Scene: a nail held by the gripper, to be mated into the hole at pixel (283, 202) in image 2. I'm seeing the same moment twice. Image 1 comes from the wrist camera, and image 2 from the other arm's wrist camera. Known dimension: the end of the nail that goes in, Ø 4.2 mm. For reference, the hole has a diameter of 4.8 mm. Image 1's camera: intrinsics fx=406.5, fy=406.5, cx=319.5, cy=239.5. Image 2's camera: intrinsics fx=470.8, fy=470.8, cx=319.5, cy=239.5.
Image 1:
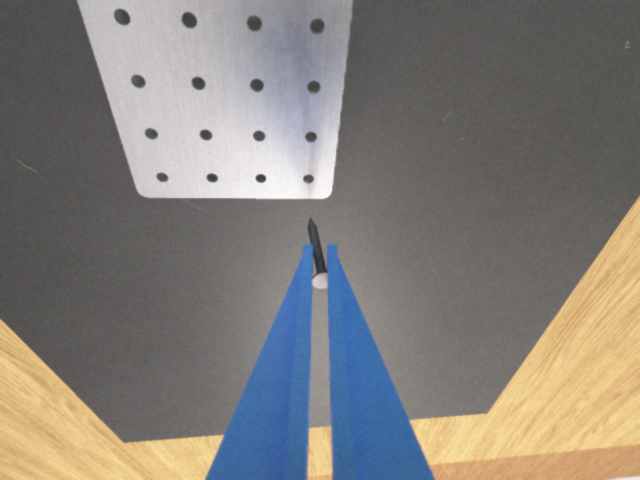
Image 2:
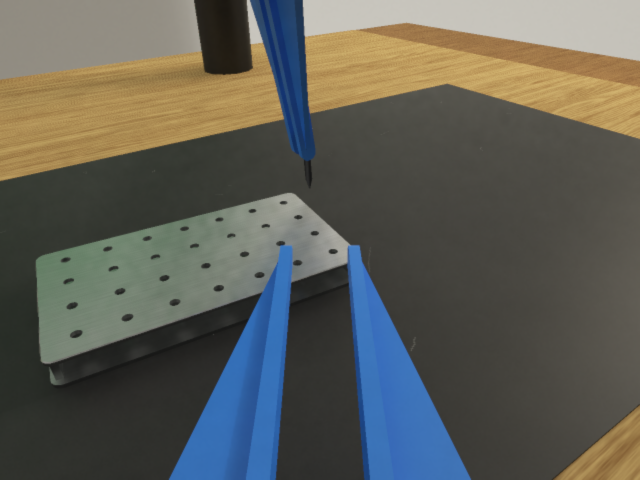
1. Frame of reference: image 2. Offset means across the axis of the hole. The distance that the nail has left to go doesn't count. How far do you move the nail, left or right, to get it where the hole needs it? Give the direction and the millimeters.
16.2 mm left

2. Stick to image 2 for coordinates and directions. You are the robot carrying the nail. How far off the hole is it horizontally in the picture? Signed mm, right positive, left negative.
+16.2 mm

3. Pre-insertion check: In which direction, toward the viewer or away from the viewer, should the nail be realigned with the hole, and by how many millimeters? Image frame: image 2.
Toward the viewer, 8.9 mm

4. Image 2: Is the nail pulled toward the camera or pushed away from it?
pushed

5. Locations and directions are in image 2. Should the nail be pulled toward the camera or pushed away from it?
pulled

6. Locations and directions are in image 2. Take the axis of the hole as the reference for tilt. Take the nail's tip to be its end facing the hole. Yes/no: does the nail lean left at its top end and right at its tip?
yes

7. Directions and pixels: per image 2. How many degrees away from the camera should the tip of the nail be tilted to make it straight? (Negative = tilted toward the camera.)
4°

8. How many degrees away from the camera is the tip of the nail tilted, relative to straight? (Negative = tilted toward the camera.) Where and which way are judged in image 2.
-4°
